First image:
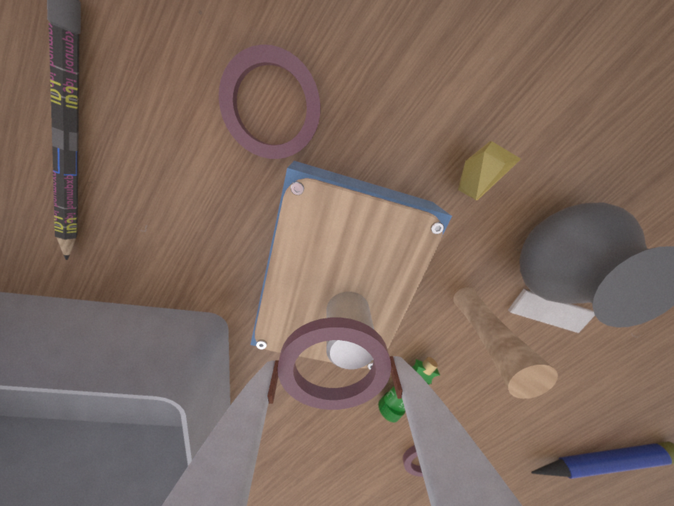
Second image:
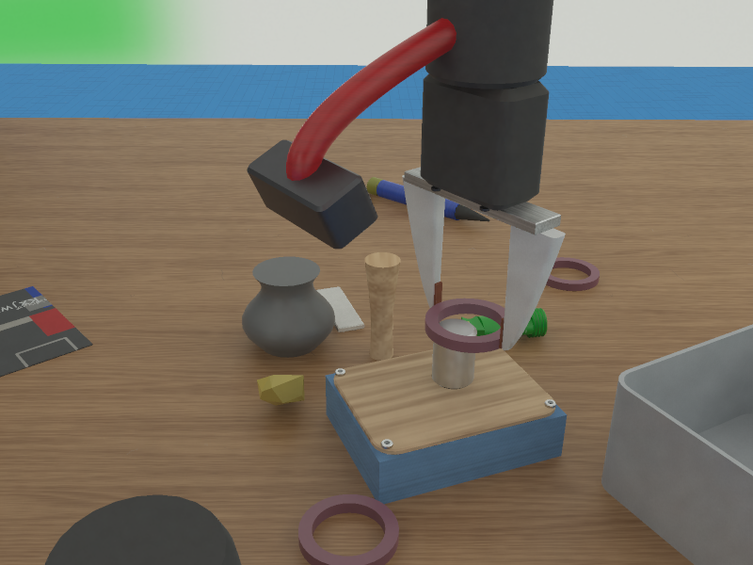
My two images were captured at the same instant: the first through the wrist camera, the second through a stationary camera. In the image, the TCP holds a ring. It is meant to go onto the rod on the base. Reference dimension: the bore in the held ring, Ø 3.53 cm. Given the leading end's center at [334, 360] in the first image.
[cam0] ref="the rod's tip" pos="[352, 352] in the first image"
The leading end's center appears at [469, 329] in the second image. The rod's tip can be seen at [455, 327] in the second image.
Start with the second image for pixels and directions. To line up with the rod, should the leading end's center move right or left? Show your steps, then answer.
Leading end at [469, 329], rod at [455, 327]
Gap along the axis ≈ 1.8 mm
Pushed straight on, it lands at [469, 332]
Its miss has a component of 13.9 px right
Scale that way ≈ 1.84 px/mm
Offset = 13.9 / 1.84 = 7.6 mm
Final answer: left

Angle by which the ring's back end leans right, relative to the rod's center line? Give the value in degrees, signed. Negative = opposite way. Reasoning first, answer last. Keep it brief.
Leading end at [469, 329]
10 mm back along its center line: [470, 313]
If it were straight, that would be at [470, 313]
The difference has a component of 0.1 px left
At about 1.88 px/mm, that's 0.1 / 1.88 = 0.1 mm
Its back end leans asin(0.1 / 10) = 1° that way, so its leading end points right
Final answer: -1

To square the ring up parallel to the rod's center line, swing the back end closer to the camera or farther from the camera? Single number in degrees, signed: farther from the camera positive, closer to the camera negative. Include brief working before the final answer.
If it were straight, the ring would be seen about 60° from end-on
It's seen about 60° from end-on
Its back end leans 60 - 60 = 0°
Final answer: 0

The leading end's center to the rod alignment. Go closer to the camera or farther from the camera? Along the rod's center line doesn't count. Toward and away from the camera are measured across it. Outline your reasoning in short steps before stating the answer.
The second image: leading end at [469, 329], rod at [455, 327]
The first image: leading end at [334, 360], rod at [352, 352]
Let g be the gap along the axis, d the offset away from the second image's camera, and s the offset to the right in the second image
s ≈ 7.5 mm
In the second image it looks -0.5 mm out along the axis: 0.87 g + 0.5 d = -0.5
In the first image it looks -8.4 mm across the axis (right is positive): 0.62 d - 0.78 s = -8.4
Solving: g = 1.8 mm, d = -4.1 mm
Final answer: farther
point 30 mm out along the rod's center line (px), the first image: [359, 417]
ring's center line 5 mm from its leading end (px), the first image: [334, 369]
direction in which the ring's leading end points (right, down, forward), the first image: [-0.03, -0.42, 0.91]
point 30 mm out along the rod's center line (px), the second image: [458, 279]
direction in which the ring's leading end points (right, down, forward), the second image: [0.00, 0.89, 0.46]
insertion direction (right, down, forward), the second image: [-0.01, 0.89, 0.45]
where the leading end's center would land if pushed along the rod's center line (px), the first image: [334, 357]
